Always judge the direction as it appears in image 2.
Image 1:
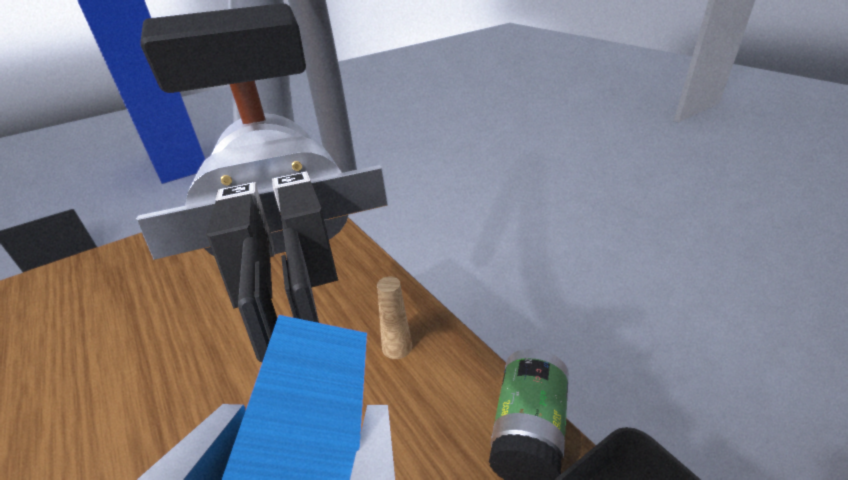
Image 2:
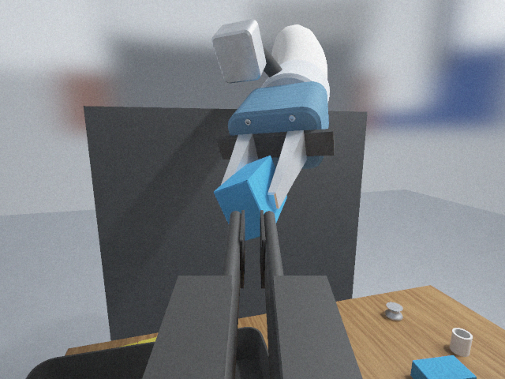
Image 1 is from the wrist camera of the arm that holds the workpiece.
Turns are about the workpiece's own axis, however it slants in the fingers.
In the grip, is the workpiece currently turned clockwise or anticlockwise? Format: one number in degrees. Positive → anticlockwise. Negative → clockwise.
+17
